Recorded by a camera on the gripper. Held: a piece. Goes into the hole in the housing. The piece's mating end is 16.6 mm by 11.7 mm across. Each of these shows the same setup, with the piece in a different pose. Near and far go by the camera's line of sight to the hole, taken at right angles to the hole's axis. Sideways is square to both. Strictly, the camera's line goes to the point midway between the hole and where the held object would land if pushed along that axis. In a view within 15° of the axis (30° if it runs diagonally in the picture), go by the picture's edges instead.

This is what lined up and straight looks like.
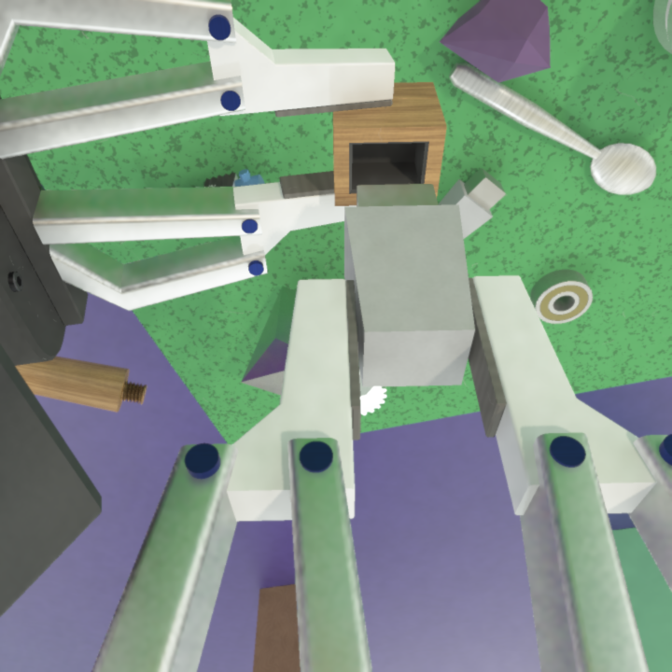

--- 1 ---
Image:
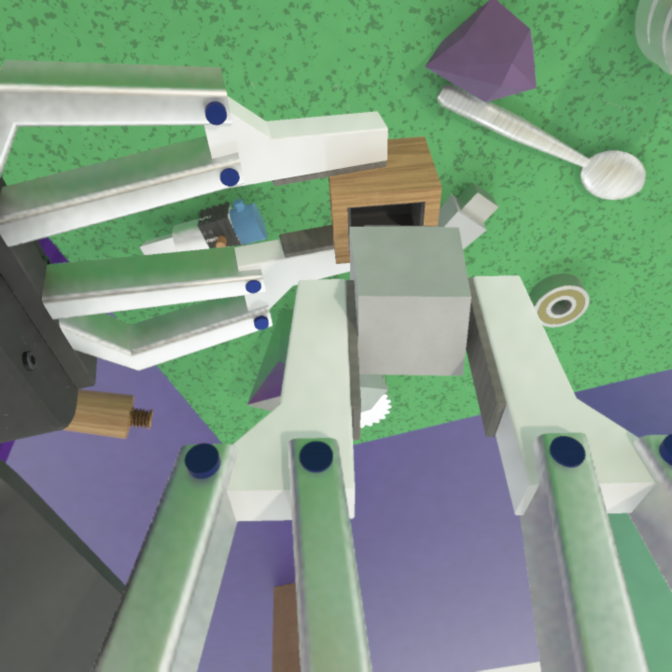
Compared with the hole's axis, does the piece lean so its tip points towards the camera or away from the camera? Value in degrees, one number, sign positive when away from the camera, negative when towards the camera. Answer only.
22

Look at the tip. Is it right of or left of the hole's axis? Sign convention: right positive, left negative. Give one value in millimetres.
2.2

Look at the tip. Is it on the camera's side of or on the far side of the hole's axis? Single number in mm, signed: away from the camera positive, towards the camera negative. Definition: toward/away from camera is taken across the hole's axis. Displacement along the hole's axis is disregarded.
-0.8
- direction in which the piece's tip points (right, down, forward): [0.05, -0.46, 0.89]
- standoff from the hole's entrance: 9.9 mm

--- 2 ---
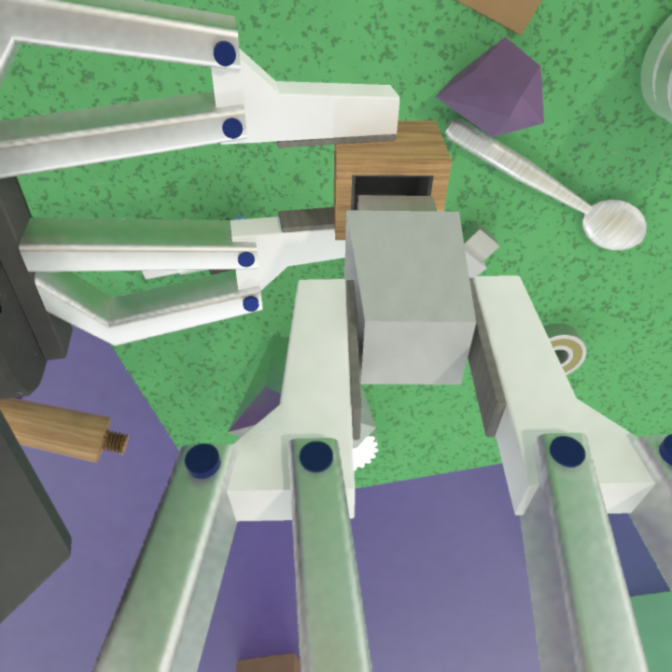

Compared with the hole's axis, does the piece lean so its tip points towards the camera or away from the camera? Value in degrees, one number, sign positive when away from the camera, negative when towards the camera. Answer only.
0

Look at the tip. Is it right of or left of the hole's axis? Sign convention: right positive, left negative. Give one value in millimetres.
0.0

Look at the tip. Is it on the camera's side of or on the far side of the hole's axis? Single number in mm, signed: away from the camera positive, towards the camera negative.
0.0
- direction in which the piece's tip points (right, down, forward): [-0.01, -0.67, 0.75]
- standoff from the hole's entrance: 7.2 mm

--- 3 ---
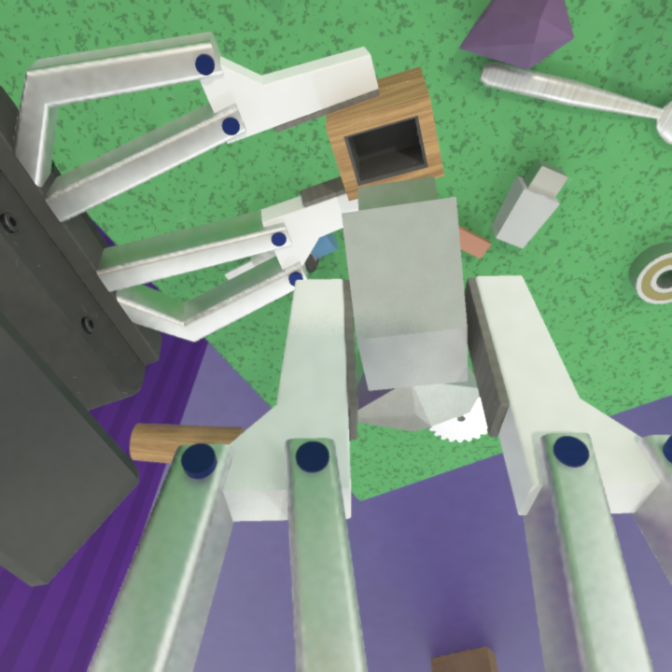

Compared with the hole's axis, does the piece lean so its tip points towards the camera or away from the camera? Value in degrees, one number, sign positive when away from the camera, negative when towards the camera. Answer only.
-8

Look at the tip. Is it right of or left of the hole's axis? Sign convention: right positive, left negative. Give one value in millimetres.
1.1

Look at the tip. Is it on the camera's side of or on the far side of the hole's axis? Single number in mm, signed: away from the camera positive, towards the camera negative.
1.4
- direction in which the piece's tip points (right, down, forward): [0.01, -0.76, 0.66]
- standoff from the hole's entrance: 24.5 mm

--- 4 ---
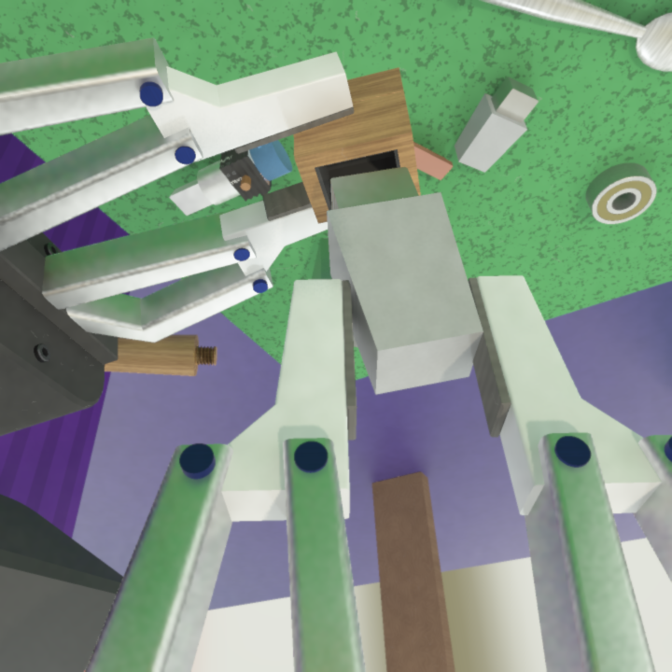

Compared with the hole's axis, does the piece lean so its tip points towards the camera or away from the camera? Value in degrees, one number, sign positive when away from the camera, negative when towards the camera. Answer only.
1

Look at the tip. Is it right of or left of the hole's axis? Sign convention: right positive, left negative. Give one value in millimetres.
1.2

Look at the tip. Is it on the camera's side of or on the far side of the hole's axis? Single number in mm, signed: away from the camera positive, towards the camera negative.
-3.6
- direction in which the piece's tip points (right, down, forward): [-0.19, -0.80, 0.56]
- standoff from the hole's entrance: 7.8 mm

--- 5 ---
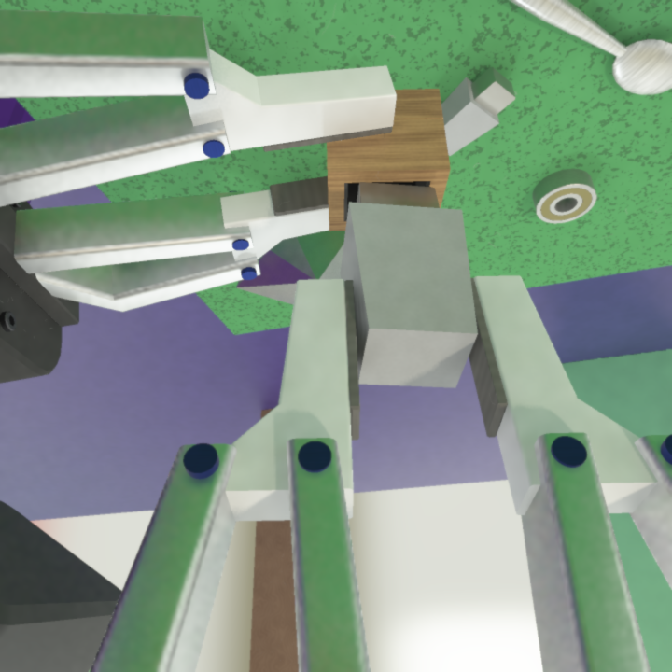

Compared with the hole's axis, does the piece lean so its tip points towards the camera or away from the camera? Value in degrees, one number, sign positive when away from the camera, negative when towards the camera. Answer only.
18

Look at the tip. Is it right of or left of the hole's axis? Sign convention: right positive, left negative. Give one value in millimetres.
1.6

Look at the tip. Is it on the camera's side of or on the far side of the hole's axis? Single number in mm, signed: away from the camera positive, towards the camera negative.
-1.1
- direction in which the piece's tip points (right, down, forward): [-0.02, -0.74, 0.68]
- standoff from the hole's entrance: 2.1 mm

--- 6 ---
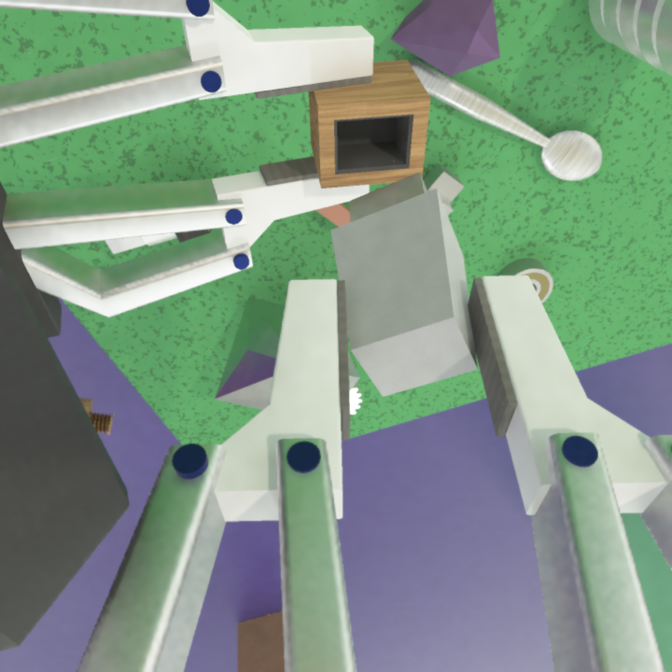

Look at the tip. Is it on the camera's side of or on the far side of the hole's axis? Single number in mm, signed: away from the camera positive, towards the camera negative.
5.4
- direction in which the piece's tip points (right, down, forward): [-0.02, -0.74, 0.68]
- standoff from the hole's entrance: 18.7 mm

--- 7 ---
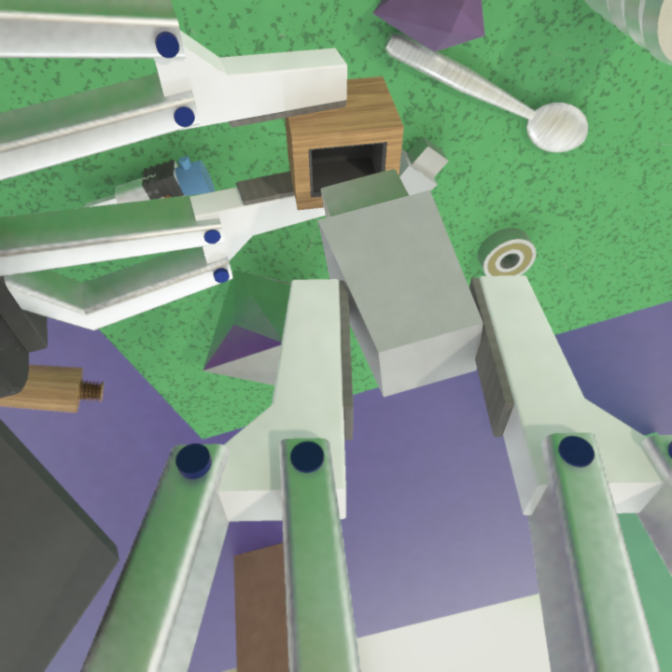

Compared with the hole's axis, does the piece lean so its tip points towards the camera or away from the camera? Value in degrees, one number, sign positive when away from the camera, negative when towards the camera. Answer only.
-2

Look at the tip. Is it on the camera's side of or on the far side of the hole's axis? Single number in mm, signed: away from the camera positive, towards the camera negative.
-4.2
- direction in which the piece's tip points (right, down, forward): [-0.24, -0.77, 0.59]
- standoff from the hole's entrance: 16.5 mm
